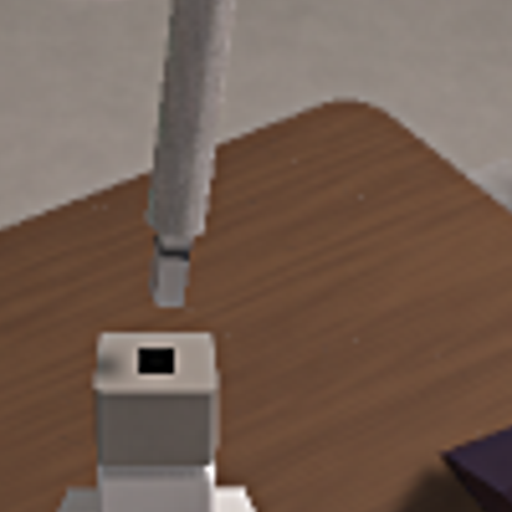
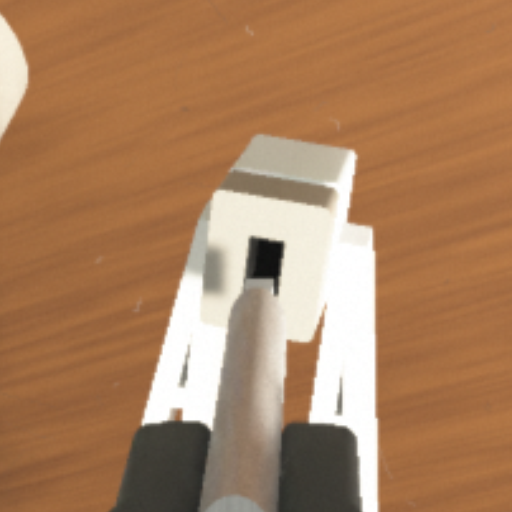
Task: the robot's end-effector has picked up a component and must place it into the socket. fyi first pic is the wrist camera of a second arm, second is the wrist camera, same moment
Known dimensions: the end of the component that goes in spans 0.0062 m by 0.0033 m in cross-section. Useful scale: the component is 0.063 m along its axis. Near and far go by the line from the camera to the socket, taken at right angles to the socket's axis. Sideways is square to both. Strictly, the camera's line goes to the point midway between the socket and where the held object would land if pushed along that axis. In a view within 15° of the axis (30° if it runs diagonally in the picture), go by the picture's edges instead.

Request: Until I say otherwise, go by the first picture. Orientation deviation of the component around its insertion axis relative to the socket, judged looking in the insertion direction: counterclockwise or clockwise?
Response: counterclockwise
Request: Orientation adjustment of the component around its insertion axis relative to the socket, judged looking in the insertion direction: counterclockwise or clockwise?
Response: clockwise
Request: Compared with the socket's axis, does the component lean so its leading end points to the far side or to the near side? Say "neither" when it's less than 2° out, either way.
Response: neither
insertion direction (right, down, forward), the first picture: [0.00, 0.88, 0.48]
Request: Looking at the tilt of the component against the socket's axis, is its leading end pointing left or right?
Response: left
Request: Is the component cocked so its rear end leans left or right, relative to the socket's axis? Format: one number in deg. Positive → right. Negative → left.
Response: 7
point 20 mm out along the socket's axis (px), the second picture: (236, 320)
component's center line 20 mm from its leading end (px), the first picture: (187, 129)
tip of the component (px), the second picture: (259, 303)
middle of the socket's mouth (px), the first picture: (156, 360)
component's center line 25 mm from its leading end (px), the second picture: (252, 380)
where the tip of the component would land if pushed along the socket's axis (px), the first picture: (165, 365)
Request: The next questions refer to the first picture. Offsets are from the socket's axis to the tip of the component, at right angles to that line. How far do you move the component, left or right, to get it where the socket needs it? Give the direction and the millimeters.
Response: 1.1 mm left
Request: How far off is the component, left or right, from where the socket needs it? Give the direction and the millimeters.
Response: 1.1 mm right
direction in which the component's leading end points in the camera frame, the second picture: [-0.01, -0.39, 0.92]
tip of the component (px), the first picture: (165, 297)
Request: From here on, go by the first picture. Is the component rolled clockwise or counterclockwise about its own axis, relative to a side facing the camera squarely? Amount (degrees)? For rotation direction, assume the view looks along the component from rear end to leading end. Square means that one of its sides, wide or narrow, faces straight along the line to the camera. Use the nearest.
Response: Hard to tell from this view: somewhere between 29° clockwise and 17° counterclockwise. A closer look or another angle would help.
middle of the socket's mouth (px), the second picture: (263, 267)
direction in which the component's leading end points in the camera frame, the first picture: [-0.12, 0.88, 0.46]
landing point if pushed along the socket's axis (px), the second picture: (270, 280)
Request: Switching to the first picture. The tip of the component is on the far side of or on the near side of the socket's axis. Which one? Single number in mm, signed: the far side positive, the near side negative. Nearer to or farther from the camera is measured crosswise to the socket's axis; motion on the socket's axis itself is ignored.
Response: -1.5
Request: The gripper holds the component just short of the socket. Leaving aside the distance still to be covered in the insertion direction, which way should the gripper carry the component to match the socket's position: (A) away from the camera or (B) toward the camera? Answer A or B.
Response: A
